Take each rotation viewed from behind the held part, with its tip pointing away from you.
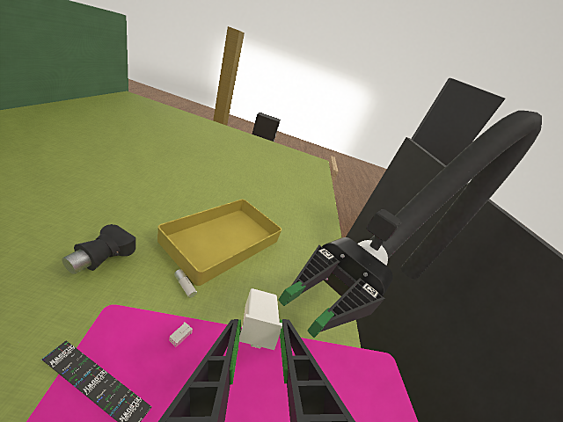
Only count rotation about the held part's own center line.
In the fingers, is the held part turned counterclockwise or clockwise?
Clockwise
